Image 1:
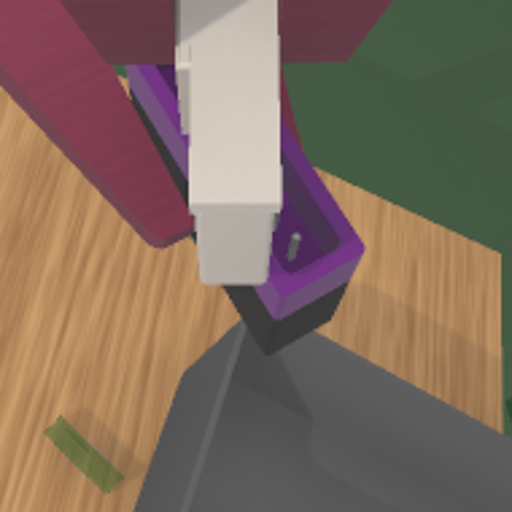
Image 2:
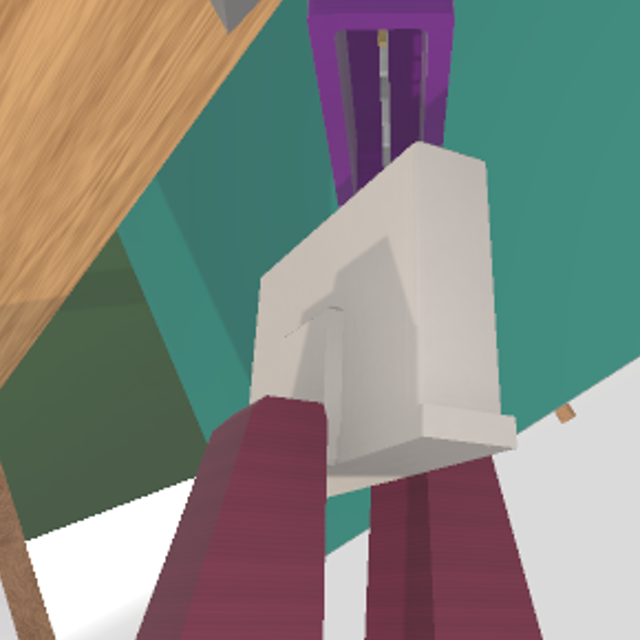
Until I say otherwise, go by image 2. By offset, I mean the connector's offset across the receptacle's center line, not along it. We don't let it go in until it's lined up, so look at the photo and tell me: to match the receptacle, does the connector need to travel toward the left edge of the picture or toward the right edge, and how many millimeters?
Toward the right edge, 2.5 mm
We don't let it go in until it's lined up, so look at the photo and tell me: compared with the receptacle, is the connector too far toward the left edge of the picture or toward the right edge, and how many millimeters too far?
Toward the left edge, 2.5 mm
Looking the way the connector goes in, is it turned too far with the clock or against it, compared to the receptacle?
With it
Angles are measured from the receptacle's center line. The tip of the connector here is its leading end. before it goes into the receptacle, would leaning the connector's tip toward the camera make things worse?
no
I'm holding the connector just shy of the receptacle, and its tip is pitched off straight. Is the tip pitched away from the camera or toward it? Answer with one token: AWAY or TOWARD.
AWAY
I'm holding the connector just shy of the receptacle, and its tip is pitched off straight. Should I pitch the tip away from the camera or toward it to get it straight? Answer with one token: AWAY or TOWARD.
TOWARD
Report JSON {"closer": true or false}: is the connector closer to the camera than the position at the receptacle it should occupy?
{"closer": false}
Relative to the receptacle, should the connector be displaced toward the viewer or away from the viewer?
Toward the viewer
